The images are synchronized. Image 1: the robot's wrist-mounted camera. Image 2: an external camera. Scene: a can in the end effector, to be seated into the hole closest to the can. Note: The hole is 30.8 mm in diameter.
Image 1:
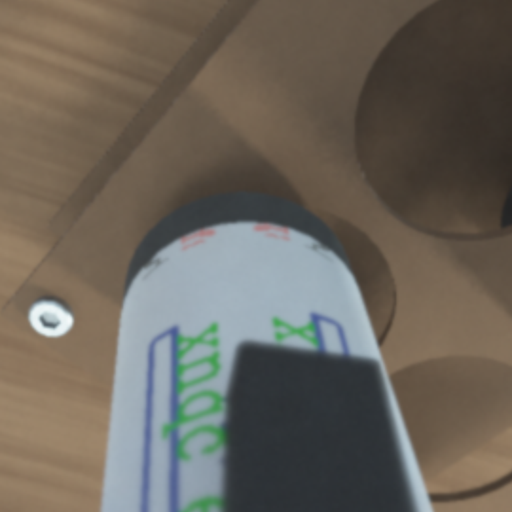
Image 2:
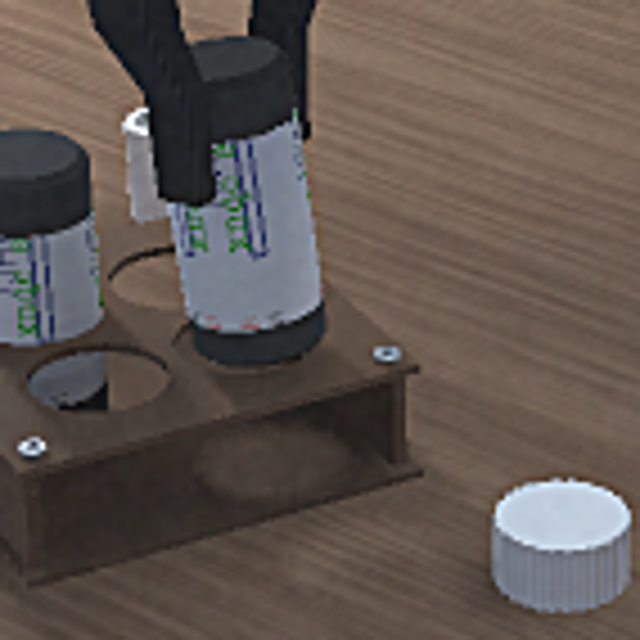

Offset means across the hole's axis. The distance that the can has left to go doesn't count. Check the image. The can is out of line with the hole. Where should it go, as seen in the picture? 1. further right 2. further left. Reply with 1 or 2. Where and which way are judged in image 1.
1

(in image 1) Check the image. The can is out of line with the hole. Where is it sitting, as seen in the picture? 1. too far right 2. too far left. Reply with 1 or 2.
2

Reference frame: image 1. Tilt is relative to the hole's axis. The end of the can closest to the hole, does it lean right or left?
It leans left.

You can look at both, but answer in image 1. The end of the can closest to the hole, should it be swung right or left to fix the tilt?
It should be swung right.

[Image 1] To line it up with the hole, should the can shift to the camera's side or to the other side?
the other side

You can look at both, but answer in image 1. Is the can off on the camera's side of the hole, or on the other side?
the camera's side

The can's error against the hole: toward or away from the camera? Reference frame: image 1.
Toward
